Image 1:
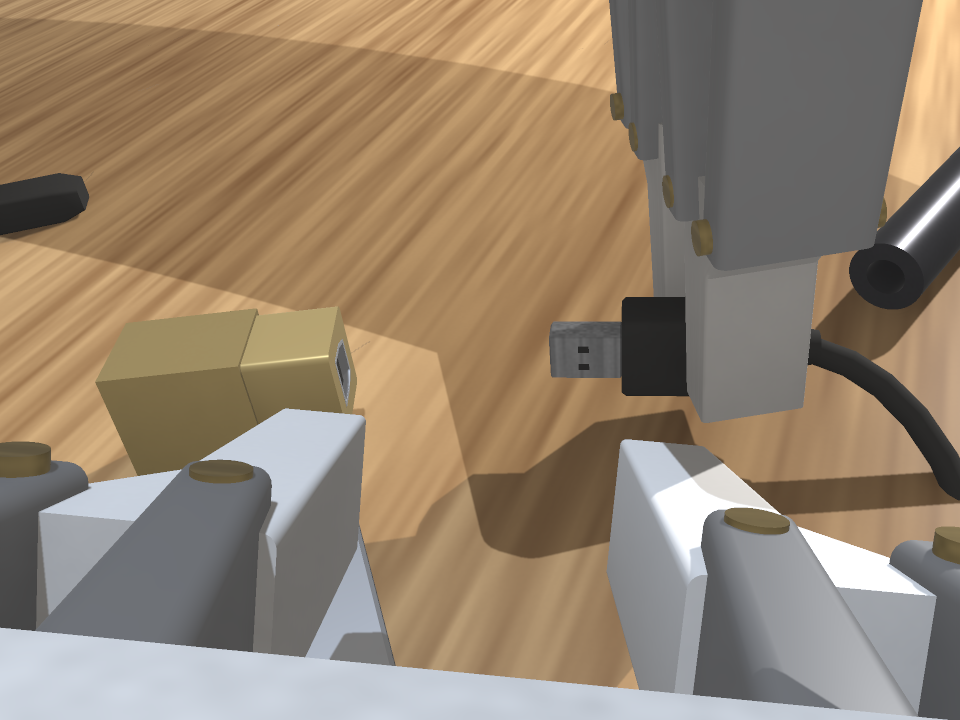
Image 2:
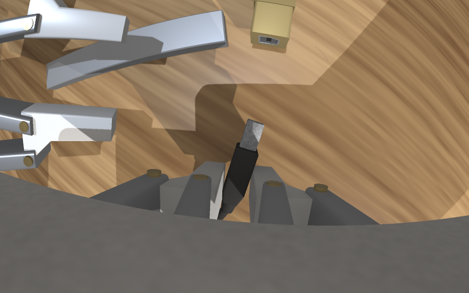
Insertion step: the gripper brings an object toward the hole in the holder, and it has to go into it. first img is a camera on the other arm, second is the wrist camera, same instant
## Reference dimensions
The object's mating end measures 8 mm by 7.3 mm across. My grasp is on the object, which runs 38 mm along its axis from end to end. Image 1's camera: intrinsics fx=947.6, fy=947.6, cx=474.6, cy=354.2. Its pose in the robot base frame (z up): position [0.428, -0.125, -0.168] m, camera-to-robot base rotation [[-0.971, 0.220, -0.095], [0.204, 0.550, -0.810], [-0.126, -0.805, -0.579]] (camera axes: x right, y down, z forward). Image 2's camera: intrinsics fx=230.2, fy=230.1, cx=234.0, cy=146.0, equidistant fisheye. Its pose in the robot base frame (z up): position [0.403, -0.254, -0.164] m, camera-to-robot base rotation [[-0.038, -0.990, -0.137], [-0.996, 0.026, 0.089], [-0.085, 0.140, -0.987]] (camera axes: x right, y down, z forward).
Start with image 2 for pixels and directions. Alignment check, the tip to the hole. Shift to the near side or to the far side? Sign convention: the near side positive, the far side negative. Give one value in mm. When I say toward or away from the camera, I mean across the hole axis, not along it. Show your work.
Image 2: tip at [256, 121], hole at [268, 40]
Image 1: tip at [551, 346], hole at [343, 369]
Let g be the gap along the axis, d the offset away from image 2's camera, and s the offset to the right in image 2
s ≈ 0.1 mm
In image 2 it looks 34.5 mm out along the axis: 0.95 g + 0.32 d = 34.5
In image 1 it looks -0.1 mm across the axis (down is positive): 0.81 d - 0.59 s = -0.1
Solving: g = 36.3 mm, d = -0.1 mm
So: -0.1

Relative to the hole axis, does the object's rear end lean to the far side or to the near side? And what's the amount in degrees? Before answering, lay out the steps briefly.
If it were straight, the object would be seen about 92° from end-on
It's seen about 93° from end-on
Its rear end leans 93 - 92 = 1° to the far side, so its tip points to the near side
So: far side, 1°
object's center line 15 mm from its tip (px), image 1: [639, 346]
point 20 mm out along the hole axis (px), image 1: [456, 357]
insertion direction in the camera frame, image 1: [-0.99, 0.11, 0.07]
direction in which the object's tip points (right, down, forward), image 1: [-0.99, 0.00, 0.17]
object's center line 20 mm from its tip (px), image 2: [241, 164]
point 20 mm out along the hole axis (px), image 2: [262, 84]
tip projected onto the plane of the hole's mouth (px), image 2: [268, 40]
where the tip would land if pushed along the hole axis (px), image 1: [343, 368]

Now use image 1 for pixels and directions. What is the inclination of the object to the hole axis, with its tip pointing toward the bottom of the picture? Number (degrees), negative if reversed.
-6

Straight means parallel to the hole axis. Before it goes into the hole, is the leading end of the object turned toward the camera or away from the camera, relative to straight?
away
